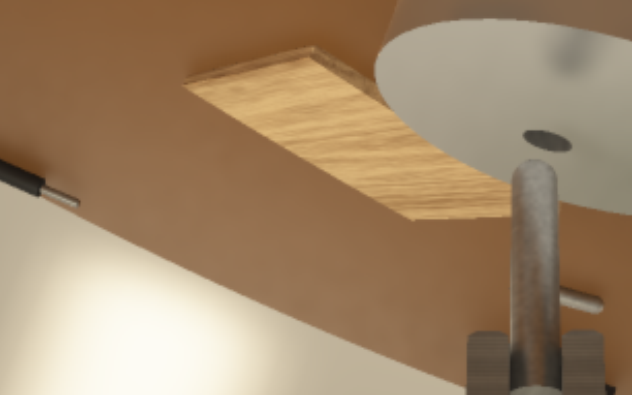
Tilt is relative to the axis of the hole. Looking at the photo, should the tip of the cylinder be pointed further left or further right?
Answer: It should be pointed further right.

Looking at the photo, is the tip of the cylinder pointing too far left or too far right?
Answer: It's pointing too far left.

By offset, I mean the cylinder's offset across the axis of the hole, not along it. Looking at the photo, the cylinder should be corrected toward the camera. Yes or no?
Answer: No

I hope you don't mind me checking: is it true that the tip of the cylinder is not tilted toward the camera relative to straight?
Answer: Yes

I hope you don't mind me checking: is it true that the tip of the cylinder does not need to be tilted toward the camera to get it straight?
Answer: No

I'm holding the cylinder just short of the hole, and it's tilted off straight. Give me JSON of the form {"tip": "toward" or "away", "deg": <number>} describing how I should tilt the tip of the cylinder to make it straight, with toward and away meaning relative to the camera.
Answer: {"tip": "toward", "deg": 10.7}
